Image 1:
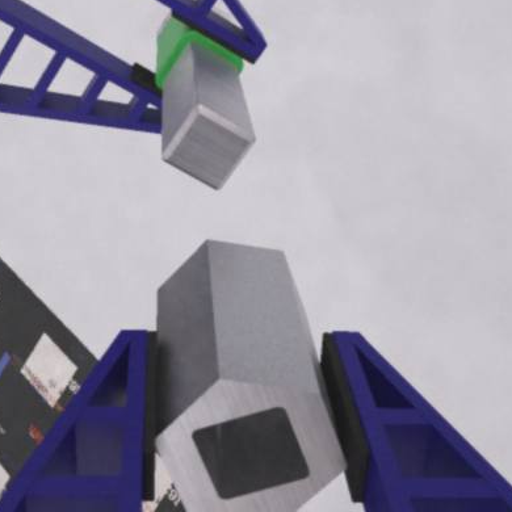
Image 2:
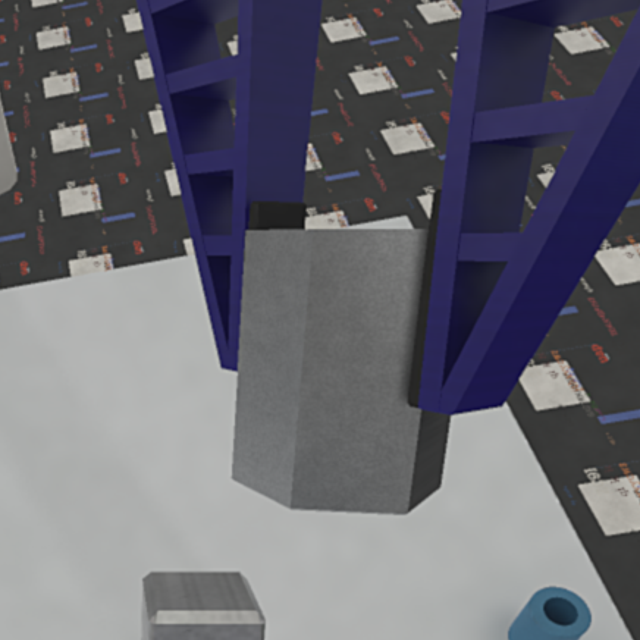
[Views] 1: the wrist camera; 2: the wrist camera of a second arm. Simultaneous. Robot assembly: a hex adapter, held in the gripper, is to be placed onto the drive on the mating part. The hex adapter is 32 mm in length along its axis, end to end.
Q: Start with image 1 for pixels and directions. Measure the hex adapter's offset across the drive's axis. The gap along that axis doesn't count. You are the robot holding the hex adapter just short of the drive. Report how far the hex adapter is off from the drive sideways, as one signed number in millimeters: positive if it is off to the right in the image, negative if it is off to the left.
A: +1 mm
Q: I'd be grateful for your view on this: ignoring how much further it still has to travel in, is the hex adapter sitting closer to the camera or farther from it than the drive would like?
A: farther
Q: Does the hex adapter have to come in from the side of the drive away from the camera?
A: Yes
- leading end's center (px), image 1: (231, 299)
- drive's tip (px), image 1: (208, 151)
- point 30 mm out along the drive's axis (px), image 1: (220, 251)
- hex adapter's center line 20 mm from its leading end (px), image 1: (242, 387)
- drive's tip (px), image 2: (201, 590)
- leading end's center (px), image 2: (334, 485)
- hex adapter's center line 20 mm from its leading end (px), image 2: (349, 330)
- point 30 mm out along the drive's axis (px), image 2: (213, 322)
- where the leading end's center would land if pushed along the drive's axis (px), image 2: (328, 537)
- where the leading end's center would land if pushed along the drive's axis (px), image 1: (228, 273)
